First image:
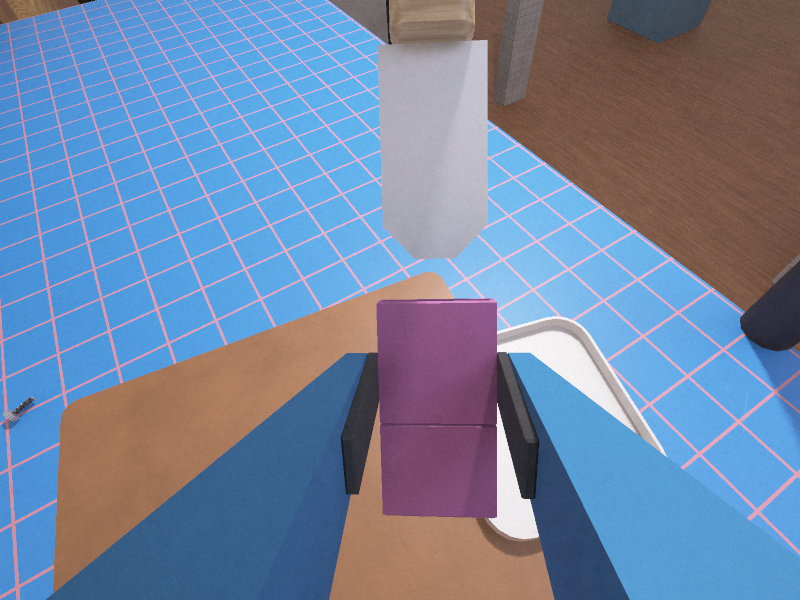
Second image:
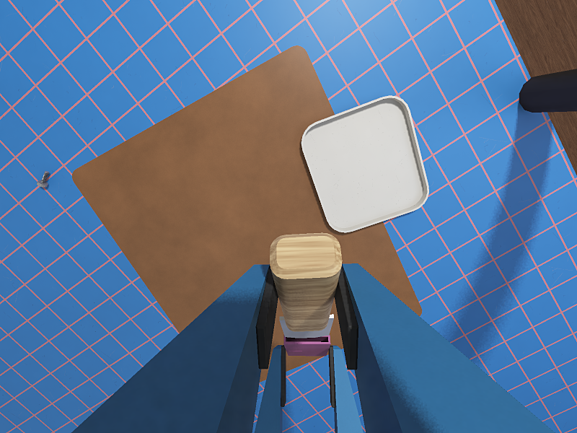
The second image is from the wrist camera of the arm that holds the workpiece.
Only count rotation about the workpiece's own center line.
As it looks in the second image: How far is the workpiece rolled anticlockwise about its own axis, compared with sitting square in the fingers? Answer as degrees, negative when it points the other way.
2

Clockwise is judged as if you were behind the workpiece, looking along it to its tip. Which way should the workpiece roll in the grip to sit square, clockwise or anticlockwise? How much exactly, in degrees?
2 degrees clockwise
